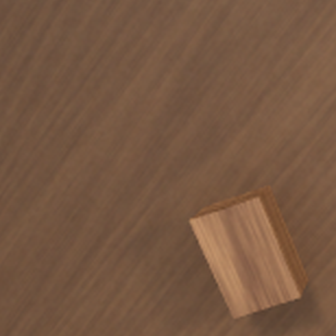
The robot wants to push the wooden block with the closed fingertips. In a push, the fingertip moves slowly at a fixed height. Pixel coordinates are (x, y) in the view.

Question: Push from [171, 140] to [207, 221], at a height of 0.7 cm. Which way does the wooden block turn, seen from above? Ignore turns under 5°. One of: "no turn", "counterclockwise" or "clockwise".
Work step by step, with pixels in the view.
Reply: In the view, it goes mostly down.
The center of mass is at [251, 251].
The push's line passes left of the center of mass.
Pushing down, left of the center of mass, turns it counterclockwise.
Answer: counterclockwise
